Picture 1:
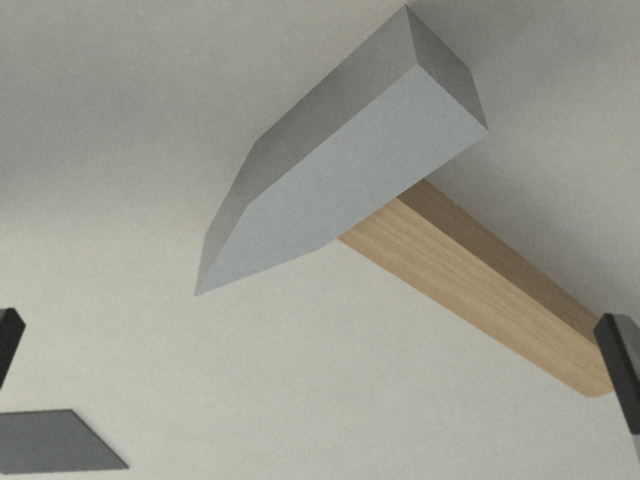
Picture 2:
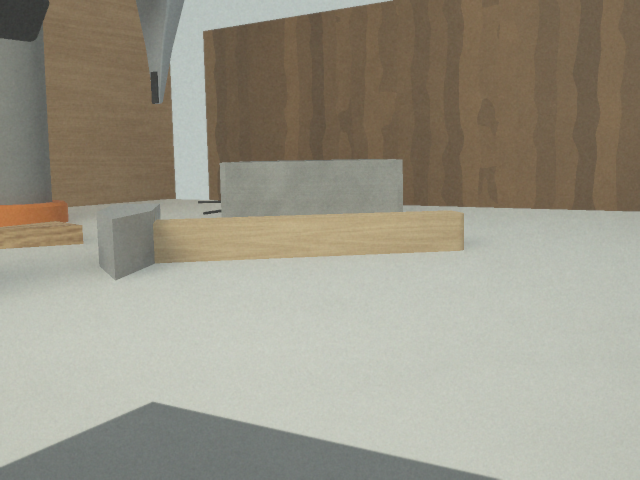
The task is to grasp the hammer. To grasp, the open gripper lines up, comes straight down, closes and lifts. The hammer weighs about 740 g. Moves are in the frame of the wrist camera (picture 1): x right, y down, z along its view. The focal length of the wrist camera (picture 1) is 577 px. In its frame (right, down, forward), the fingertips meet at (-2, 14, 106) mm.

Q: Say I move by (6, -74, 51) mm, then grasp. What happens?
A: It slips out as the fingers close.
